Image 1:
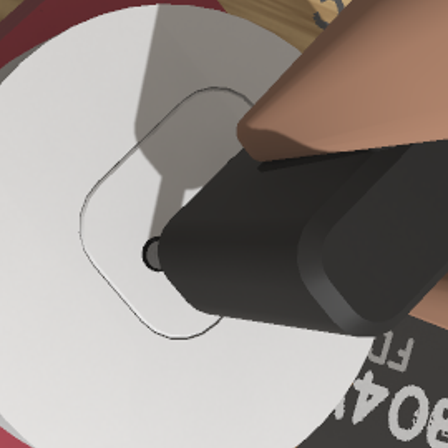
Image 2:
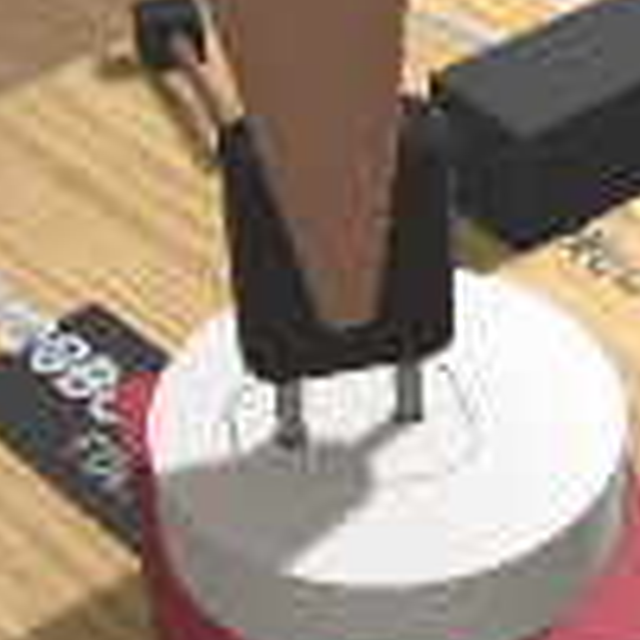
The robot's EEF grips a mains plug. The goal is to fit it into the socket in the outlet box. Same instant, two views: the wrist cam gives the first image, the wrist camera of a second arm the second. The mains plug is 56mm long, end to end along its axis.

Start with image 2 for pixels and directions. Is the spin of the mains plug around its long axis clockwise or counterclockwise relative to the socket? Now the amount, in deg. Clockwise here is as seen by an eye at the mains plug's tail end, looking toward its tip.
0.0°

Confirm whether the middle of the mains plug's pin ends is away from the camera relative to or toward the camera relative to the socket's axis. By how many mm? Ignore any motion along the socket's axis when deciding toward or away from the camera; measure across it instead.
Away, 0.1 mm

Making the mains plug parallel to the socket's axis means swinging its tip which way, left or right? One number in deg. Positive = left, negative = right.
0.0
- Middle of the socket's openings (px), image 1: [199, 212]
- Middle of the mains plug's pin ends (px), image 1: [199, 213]
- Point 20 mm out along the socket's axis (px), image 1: [263, 210]
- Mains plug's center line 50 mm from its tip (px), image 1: [394, 206]
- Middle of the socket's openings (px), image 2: [350, 424]
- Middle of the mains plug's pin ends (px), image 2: [351, 423]
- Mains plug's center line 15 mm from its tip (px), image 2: [347, 351]
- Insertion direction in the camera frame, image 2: [-0.01, 0.76, 0.65]
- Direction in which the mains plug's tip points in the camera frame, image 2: [-0.01, 0.76, 0.65]
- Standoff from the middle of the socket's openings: 0.2 mm
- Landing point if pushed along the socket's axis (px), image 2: [351, 424]
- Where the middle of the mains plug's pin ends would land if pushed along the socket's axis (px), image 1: [199, 213]

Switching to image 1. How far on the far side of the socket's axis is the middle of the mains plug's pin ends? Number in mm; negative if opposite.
-0.1
